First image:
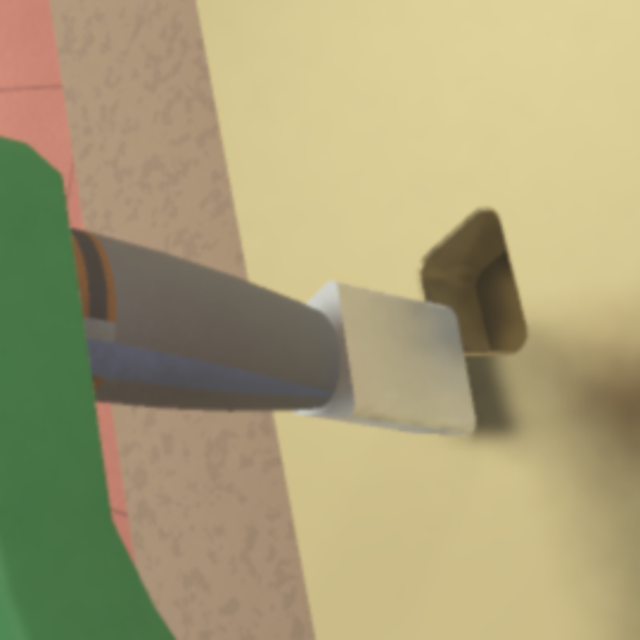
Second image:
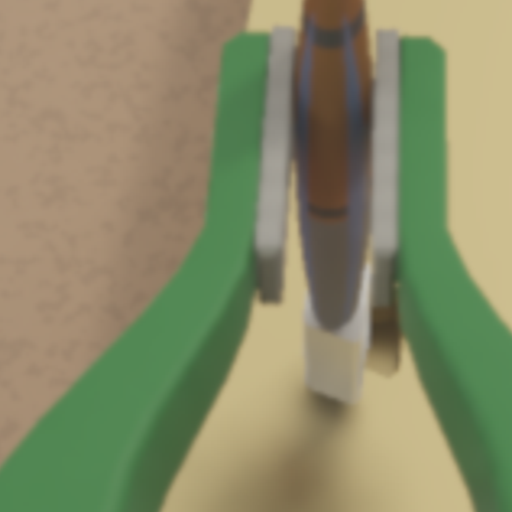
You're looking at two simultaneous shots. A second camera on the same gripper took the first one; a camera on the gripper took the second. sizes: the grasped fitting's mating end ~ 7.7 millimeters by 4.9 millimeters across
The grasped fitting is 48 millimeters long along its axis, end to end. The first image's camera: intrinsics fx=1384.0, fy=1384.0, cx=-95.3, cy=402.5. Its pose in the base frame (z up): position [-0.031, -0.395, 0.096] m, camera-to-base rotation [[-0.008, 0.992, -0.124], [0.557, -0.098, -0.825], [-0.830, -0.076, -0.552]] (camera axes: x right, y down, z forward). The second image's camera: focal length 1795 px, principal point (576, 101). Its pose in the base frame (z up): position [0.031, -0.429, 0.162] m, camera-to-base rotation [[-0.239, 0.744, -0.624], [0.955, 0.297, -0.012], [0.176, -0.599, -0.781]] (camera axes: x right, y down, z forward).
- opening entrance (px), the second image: (370, 328)
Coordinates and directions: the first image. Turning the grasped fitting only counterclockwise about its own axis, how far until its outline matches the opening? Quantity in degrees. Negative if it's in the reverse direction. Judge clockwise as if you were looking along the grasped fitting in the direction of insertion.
0
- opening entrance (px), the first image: (466, 291)
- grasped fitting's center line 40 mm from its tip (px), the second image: (333, 37)
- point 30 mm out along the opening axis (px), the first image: (75, 213)
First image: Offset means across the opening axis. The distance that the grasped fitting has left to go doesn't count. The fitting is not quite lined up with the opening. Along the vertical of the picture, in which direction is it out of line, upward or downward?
Downward
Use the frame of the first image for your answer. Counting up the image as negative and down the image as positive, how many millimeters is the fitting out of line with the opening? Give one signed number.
+5.4 mm
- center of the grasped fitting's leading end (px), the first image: (434, 381)
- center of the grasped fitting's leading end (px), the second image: (336, 365)
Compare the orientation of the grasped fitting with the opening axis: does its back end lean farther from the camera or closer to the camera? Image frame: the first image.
farther
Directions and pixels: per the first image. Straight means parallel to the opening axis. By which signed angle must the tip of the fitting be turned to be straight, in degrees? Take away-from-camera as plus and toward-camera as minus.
+6°
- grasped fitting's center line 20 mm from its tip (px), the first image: (161, 329)
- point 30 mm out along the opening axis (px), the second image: (404, 125)
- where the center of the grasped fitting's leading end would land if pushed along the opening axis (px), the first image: (448, 383)
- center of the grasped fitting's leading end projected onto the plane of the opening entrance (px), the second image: (334, 373)
